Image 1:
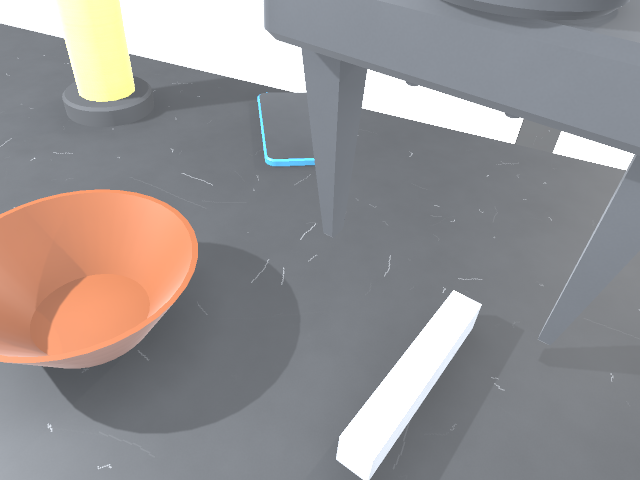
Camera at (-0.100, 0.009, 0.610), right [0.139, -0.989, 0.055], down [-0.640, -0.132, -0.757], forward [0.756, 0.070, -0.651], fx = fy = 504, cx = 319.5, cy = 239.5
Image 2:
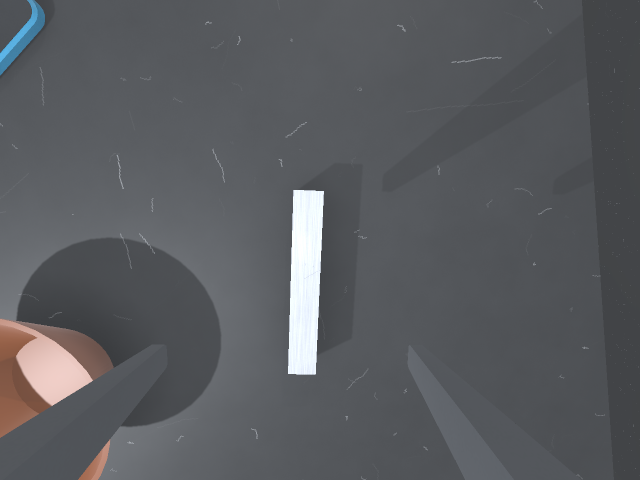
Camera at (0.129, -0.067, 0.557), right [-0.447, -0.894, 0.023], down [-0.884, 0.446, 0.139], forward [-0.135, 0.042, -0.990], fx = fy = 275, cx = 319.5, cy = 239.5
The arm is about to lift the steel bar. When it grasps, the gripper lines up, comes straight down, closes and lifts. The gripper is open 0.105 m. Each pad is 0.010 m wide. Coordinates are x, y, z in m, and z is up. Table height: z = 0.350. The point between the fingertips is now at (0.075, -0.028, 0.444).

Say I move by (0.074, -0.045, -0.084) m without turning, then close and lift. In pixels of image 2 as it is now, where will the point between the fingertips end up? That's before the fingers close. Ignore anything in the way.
(308, 171)

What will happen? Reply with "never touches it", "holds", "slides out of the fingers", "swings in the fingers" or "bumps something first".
never touches it

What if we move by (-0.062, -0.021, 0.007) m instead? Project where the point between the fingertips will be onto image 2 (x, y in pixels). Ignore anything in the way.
(394, 460)

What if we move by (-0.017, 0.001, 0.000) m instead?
(304, 386)
